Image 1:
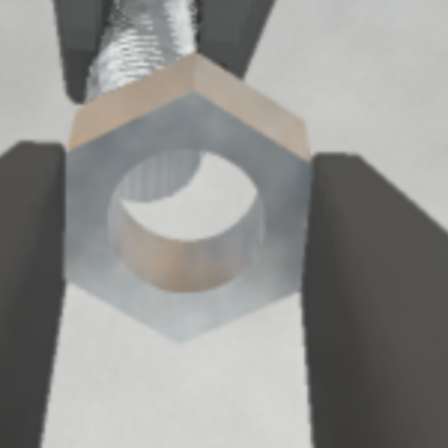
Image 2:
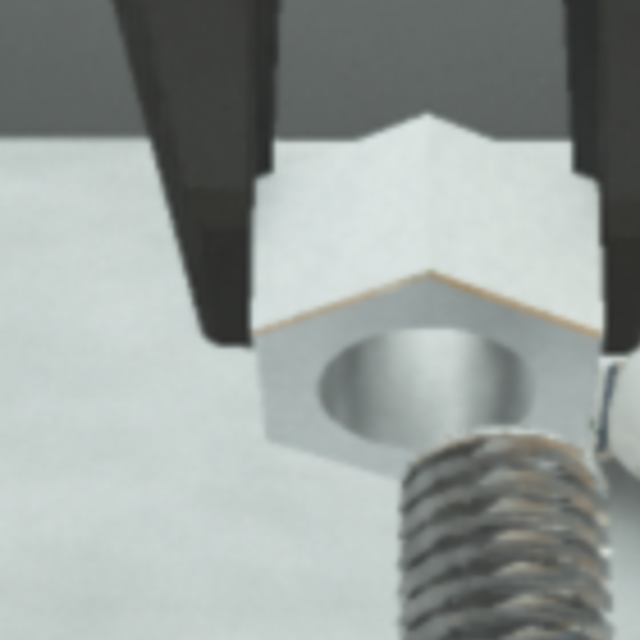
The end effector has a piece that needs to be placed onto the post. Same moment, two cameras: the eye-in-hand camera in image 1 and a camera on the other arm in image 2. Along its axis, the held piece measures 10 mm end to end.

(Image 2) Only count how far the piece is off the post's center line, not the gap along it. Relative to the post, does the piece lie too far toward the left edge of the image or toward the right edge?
It lies too far toward the left edge.

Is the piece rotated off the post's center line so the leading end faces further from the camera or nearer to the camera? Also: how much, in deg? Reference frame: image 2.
2.6° further
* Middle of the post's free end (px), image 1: (141,146)
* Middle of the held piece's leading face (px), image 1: (187,174)
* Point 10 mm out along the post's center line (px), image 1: (136,195)
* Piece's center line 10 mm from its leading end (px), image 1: (186,222)
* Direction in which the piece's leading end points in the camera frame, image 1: [0.01, -0.44, 0.90]
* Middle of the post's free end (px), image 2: (502,482)
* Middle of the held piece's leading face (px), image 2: (427,392)
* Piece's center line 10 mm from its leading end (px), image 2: (426,245)
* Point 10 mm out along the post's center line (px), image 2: (499,335)
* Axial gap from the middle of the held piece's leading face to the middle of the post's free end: 5.8 mm
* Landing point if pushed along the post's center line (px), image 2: (428,479)
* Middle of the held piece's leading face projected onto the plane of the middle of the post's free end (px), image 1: (188,146)
